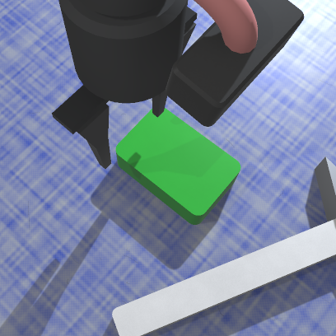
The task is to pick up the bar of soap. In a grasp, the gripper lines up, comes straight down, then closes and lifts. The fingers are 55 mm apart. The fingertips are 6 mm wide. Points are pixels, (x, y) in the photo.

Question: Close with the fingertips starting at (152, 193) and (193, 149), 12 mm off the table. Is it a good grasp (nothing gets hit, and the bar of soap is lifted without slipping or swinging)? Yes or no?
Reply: No
